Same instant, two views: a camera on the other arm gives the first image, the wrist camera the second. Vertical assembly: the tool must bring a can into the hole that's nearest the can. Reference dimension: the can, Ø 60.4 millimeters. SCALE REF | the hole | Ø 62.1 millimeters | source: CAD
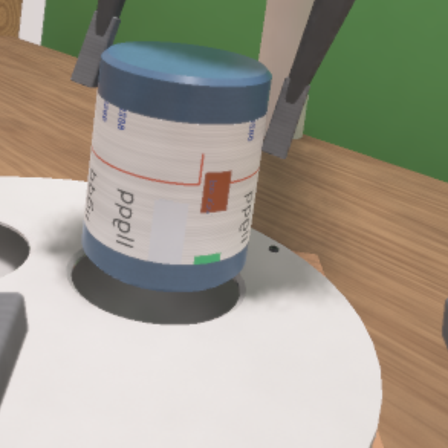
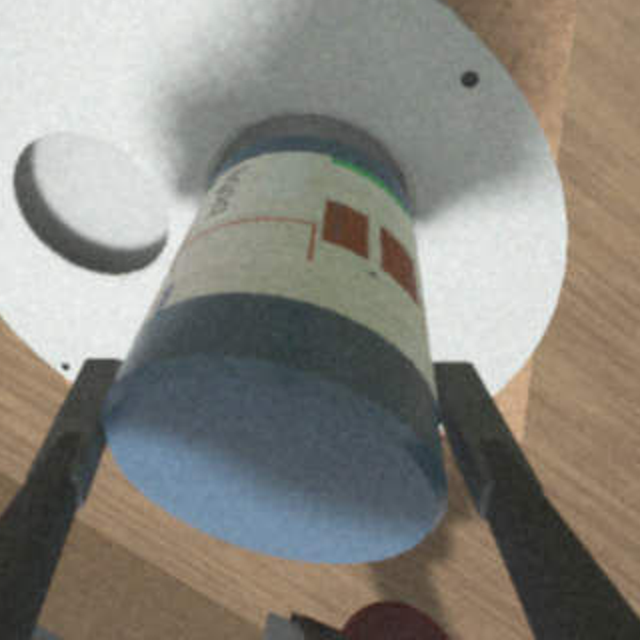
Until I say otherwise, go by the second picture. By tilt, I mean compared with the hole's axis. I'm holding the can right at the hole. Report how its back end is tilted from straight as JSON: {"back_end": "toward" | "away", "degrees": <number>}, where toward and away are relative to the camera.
{"back_end": "away", "degrees": 3}

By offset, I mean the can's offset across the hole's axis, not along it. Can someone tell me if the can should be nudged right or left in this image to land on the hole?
It should be nudged left.

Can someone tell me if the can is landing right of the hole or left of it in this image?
It's landing right of it.

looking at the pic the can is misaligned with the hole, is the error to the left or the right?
to the right
